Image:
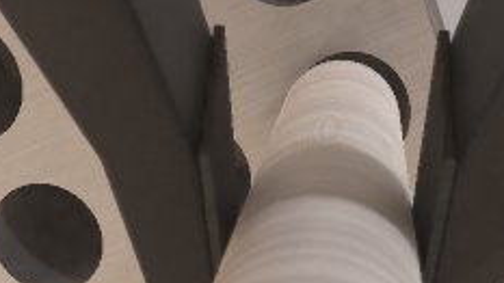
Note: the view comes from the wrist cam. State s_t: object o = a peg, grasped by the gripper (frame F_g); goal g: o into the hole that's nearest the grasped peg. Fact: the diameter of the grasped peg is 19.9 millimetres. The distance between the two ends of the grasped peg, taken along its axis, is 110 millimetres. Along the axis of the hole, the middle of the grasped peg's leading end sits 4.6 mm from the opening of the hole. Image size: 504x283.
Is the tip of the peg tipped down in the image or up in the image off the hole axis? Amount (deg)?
1° up

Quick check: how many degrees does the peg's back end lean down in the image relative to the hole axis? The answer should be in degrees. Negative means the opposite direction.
1

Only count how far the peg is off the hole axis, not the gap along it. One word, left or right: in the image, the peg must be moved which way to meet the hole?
right

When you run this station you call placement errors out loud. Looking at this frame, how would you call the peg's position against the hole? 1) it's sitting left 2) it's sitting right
1

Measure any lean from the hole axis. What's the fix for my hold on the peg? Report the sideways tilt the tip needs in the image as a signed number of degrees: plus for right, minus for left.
-2°

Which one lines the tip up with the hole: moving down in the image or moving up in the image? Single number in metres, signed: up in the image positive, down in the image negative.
0.0003

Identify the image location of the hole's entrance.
[350, 115]

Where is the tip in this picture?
[340, 122]

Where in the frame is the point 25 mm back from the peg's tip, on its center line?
[335, 159]

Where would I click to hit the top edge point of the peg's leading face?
[341, 60]

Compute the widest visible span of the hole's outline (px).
126

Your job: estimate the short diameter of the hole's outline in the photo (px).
120

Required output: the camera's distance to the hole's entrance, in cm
17.4 cm

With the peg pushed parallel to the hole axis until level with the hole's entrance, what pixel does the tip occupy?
[339, 117]
